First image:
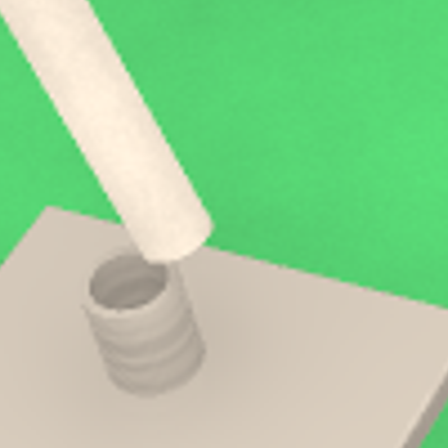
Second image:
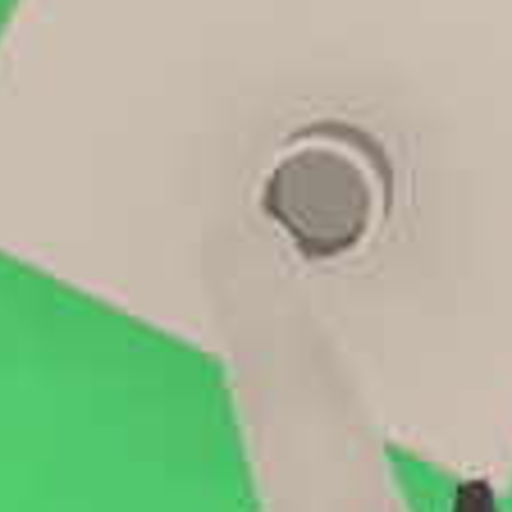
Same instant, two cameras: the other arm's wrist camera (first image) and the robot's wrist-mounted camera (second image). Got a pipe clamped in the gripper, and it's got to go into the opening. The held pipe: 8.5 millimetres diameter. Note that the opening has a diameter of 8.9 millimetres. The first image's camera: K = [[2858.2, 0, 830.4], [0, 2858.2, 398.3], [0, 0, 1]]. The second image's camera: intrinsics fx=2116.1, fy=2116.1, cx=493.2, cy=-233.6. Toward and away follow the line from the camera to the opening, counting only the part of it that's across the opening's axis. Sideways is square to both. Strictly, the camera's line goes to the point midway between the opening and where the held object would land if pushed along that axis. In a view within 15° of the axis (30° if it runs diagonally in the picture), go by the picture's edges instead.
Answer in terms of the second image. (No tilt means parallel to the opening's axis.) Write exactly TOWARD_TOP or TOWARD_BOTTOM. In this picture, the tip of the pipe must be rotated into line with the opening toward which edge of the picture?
TOWARD_BOTTOM
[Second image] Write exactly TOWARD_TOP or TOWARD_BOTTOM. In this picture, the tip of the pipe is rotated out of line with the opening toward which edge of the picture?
TOWARD_TOP
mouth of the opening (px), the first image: x=128, y=281
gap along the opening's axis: 1 mm
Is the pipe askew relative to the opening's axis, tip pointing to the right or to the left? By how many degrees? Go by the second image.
14 degrees left
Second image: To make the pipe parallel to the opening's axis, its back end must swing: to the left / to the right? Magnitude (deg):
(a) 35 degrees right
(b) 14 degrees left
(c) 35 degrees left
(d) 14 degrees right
b
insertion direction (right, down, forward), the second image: [0.01, 0.08, 1.00]
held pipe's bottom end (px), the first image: x=177, y=238
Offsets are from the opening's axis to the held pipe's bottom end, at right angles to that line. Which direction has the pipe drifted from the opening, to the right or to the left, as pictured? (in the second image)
It has drifted to the left.
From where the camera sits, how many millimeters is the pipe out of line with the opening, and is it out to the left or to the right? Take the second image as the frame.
5 mm, to the left
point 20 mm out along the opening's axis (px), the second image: x=290, y=239
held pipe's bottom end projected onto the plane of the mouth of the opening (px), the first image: x=180, y=247
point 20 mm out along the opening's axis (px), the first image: x=83, y=152
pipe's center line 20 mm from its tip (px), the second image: x=279, y=353
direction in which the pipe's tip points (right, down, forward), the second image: [-0.23, -0.11, 0.97]
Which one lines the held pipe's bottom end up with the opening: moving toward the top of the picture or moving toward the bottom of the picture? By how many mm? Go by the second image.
5 mm up
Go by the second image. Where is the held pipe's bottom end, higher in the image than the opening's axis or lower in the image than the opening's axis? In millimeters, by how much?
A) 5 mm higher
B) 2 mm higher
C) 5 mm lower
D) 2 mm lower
C
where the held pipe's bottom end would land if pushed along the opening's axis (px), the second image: x=250, y=259
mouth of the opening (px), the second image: x=316, y=204
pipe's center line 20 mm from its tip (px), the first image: x=95, y=96
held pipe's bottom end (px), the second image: x=248, y=262
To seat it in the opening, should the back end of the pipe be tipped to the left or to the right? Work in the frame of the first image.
right
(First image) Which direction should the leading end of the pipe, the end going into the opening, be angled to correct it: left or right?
left
